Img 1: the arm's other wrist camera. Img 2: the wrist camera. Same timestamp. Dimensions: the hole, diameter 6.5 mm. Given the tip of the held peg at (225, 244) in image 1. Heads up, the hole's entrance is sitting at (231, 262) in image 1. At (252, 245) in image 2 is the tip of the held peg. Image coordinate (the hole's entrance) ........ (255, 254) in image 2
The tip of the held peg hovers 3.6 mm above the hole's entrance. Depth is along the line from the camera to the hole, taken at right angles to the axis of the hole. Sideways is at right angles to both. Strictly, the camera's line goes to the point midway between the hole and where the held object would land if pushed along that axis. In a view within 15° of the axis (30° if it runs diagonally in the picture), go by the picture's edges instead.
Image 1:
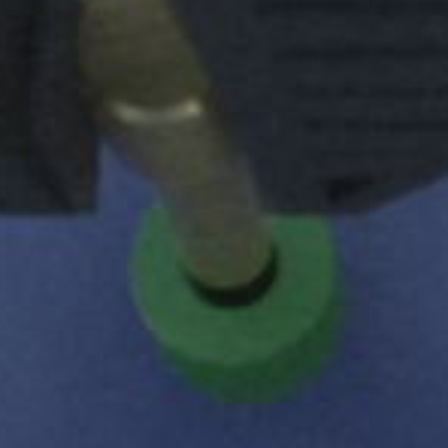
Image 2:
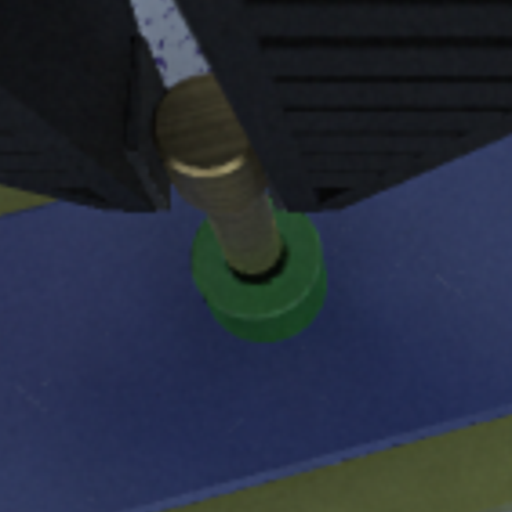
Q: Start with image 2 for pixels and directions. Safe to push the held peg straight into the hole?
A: Yes. It's lined up and straight, so guide it straight in.
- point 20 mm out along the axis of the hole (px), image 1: (195, 158)
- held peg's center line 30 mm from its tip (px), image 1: (164, 60)
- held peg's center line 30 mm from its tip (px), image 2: (211, 135)
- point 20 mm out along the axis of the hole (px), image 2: (232, 190)
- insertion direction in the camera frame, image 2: [0.00, 0.30, 0.95]
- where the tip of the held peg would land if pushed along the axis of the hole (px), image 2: (255, 255)
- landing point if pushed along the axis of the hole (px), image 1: (231, 261)
